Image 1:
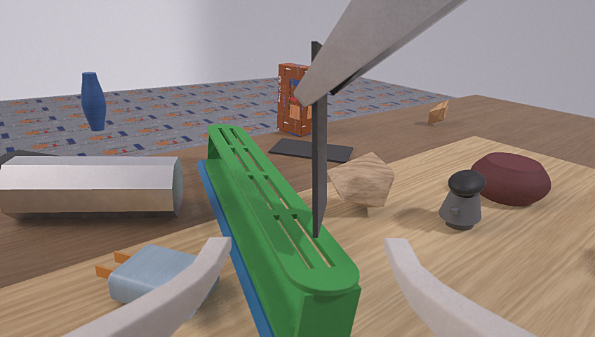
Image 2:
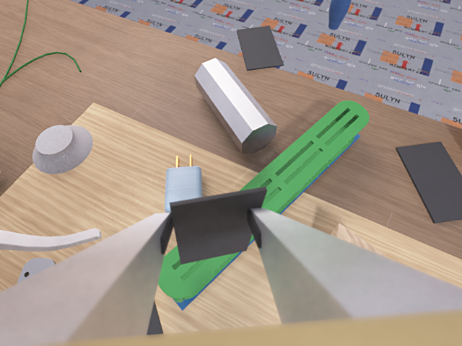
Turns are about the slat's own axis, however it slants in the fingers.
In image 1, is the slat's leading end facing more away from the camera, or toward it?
Away

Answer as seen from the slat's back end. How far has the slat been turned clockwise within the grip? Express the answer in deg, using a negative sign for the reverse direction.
-9

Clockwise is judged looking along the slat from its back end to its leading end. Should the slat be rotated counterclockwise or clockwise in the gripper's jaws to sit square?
Clockwise

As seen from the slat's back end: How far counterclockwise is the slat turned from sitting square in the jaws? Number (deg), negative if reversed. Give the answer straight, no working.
9
